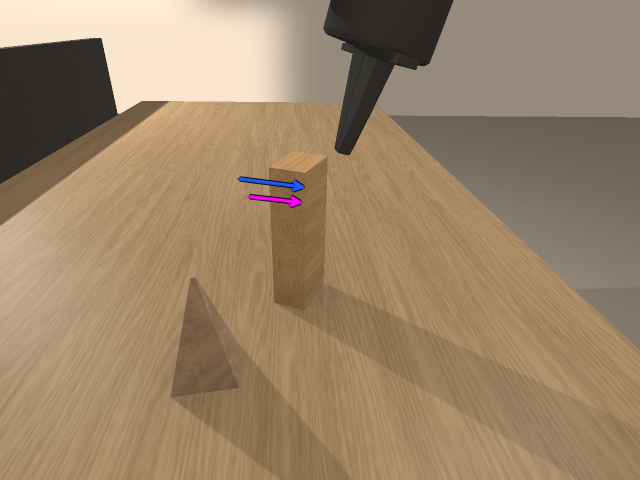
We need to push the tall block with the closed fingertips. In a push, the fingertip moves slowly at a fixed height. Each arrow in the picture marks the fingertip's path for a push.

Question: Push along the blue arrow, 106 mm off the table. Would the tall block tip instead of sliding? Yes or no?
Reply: Yes
